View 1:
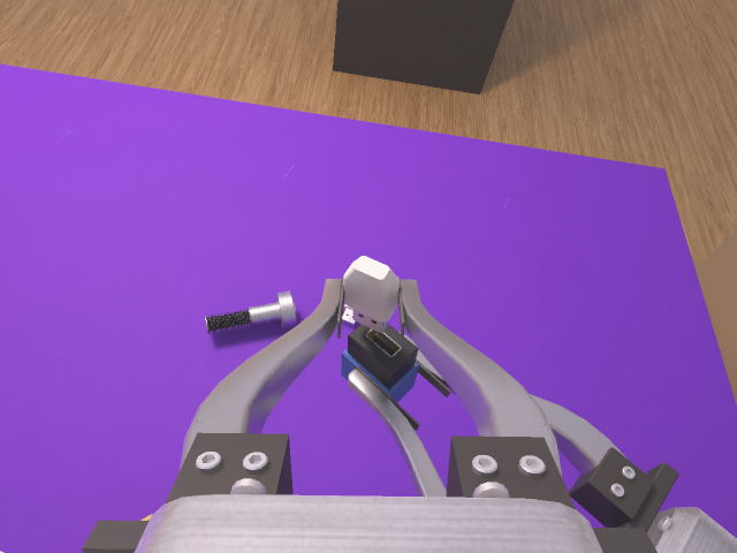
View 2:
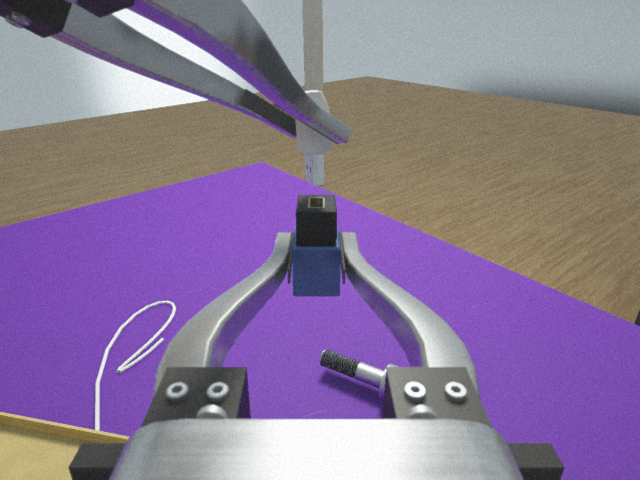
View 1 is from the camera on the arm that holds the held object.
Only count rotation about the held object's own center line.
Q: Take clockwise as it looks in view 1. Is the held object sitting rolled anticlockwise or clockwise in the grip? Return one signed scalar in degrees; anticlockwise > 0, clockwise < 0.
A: -28
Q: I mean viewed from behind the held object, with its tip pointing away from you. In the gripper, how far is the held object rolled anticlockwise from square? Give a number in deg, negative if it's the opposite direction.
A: -28
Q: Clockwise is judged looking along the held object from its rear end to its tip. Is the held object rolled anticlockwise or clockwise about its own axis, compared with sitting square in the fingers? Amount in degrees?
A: 28° clockwise
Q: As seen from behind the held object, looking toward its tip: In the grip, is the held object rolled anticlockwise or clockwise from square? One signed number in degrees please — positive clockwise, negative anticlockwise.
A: +28
